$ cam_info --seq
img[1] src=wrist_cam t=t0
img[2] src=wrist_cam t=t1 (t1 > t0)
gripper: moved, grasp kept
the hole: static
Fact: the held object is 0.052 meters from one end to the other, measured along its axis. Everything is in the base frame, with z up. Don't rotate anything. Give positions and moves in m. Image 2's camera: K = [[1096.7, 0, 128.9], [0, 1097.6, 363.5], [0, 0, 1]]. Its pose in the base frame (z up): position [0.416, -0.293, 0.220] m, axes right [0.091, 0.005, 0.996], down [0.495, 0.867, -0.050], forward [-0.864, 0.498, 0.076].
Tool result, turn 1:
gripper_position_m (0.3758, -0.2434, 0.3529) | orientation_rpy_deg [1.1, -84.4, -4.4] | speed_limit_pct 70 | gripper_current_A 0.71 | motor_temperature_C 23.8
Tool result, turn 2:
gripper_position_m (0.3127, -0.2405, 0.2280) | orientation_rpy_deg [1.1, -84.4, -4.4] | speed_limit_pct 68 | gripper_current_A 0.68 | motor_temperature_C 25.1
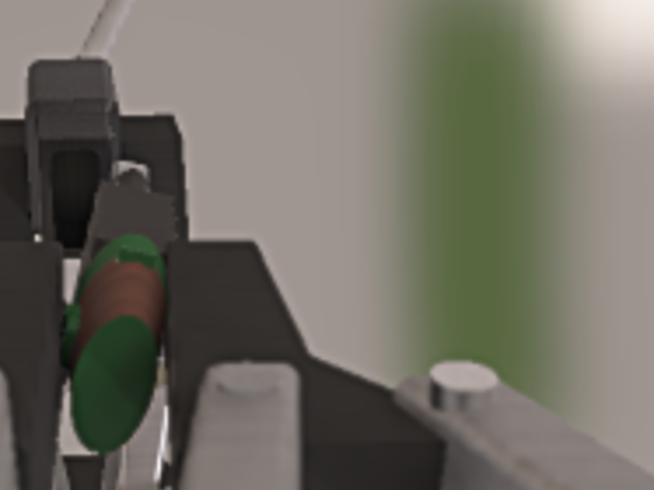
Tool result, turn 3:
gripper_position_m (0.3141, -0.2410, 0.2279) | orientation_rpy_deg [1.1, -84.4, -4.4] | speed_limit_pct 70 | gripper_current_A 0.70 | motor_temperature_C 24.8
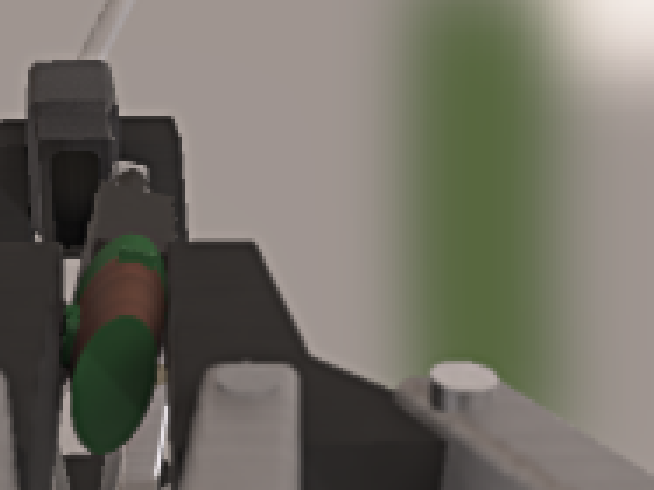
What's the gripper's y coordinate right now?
-0.2410

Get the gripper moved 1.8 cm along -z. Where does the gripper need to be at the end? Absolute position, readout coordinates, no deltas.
(0.3141, -0.2410, 0.2099)
